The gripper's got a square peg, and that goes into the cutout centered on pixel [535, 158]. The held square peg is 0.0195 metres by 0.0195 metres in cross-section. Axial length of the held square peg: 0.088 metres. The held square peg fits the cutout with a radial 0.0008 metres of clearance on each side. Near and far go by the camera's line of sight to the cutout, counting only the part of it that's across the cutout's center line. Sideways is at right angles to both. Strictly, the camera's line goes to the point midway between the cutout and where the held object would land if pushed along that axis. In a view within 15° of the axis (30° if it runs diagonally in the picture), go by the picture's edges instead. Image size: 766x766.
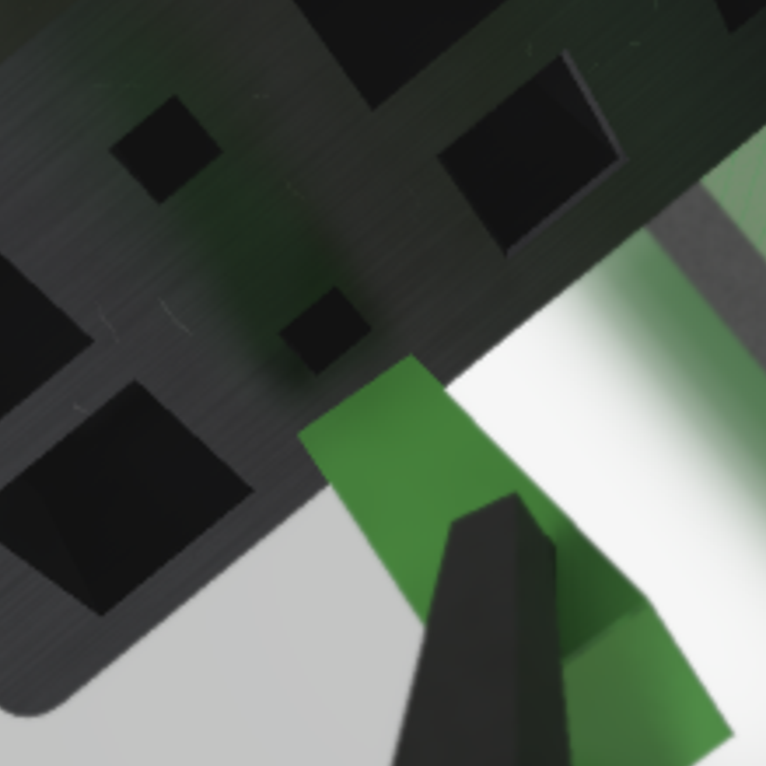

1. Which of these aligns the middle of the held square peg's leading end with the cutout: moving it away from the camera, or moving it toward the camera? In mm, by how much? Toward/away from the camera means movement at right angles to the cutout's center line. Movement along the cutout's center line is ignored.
toward, 11.5 mm
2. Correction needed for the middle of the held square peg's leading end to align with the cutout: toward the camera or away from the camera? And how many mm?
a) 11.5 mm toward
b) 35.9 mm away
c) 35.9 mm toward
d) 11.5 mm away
a
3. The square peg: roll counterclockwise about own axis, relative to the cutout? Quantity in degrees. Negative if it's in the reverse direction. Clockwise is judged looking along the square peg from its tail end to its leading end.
-6
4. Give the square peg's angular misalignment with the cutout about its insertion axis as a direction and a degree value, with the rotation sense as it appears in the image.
clockwise 6 deg
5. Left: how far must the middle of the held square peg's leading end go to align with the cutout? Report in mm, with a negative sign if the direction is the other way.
-42.3
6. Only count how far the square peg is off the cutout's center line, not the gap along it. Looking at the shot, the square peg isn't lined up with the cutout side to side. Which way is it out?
Left
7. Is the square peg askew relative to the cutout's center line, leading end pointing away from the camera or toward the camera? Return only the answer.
away
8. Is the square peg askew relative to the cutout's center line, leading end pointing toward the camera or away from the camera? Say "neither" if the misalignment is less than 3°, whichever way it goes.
away
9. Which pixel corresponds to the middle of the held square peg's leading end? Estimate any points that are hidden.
(389, 445)
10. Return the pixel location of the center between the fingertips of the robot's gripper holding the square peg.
(569, 625)
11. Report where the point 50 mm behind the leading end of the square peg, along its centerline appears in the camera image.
(497, 580)
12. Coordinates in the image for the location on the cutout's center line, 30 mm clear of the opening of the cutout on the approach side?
(647, 264)
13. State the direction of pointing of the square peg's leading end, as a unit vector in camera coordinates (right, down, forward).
[-0.32, -0.37, 0.87]
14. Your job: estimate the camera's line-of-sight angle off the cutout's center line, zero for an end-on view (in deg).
41°
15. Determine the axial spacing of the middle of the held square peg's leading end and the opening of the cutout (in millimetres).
11.5 mm
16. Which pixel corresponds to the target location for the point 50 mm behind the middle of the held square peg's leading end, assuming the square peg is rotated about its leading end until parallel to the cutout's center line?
(561, 674)
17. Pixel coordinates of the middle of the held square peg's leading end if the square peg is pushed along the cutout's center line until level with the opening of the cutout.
(356, 401)
